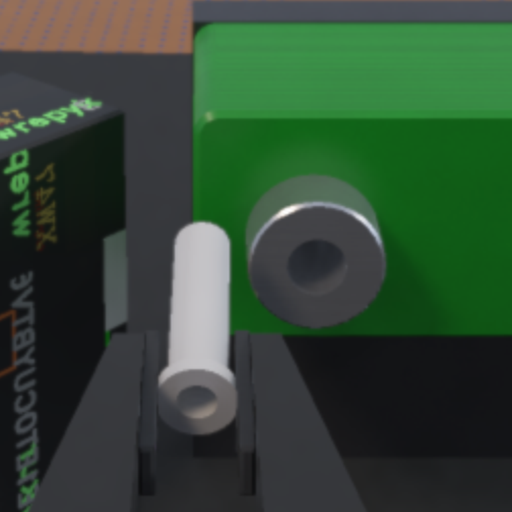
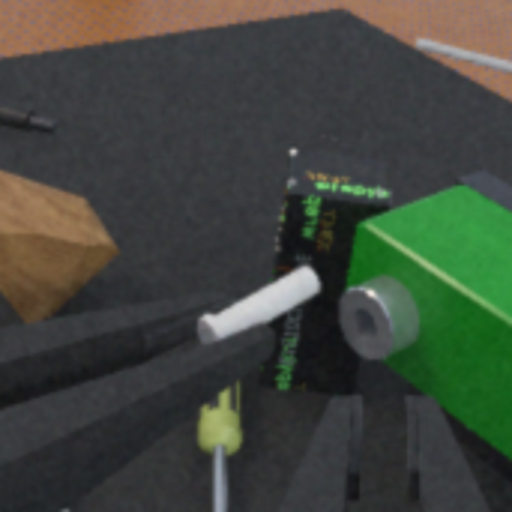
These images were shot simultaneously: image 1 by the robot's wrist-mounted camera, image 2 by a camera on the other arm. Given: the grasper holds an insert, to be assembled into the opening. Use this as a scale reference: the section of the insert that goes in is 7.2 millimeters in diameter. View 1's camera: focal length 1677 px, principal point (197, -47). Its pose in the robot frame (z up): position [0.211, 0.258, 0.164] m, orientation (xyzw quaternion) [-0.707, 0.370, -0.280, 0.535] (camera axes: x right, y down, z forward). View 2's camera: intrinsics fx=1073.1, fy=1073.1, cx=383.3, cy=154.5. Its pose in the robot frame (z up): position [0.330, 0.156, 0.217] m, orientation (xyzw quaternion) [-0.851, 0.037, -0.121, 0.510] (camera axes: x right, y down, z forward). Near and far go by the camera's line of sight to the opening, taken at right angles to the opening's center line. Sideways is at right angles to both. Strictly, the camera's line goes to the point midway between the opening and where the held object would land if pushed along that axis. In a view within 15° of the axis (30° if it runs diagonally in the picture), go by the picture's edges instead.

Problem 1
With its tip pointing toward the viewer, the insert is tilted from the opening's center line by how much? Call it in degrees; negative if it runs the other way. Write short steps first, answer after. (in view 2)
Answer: If it were straight, the insert would be seen about 52° from end-on
It's seen about 61° from end-on
Its tail end leans 61 - 52 = 9° away from the viewer, so its tip points toward the viewer
So: 9

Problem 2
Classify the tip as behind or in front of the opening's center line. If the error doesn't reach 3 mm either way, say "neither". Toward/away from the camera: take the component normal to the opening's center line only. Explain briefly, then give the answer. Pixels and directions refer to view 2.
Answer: View 2: tip at (309, 280), opening at (364, 324)
View 1: tip at (202, 245), opening at (316, 267)
Let g be the gap along the axis, d the offset away from view 2's camera, and s the offset downward in view 2
s ≈ -15.4 mm
In view 2 it looks 7.7 mm out along the axis: 0.77 g + 0.63 d + 0.02 s = 7.7
In view 1 it looks -14.6 mm across the axis (right is positive): -0.79 d + 0.62 s = -14.6
Solving: g = 5.2 mm, d = 6.4 mm
So: Behind

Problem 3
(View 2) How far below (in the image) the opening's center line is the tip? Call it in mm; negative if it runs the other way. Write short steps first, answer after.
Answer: Tip at (309, 280), opening at (364, 324)
Gap along the axis ≈ 5.2 mm
Pushed straight in, it lands at (325, 273)
Its miss has a component of 62.4 px toward the top of the picture
Scale that way ≈ 4.05 px/mm
Offset = 62.4 / 4.05 = 15.4 mm
So: -15.4

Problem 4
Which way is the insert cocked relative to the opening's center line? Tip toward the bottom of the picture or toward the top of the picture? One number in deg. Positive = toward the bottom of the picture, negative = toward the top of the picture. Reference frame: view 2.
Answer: -6
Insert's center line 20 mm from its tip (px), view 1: (198, 343)
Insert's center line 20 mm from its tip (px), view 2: (245, 316)
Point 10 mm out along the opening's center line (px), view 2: (335, 338)
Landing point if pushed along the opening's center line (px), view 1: (202, 228)
